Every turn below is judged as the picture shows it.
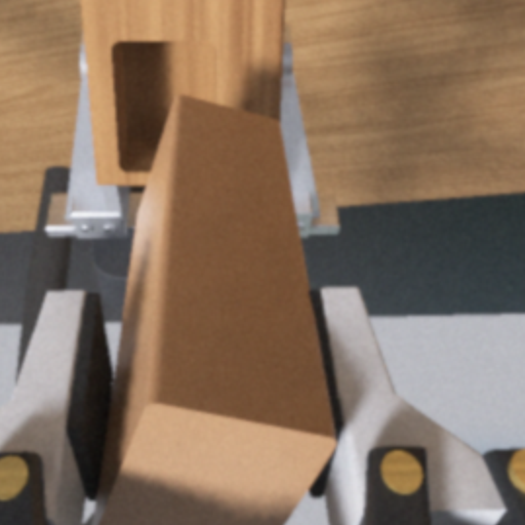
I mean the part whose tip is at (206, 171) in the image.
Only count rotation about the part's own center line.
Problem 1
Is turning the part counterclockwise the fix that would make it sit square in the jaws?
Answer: yes
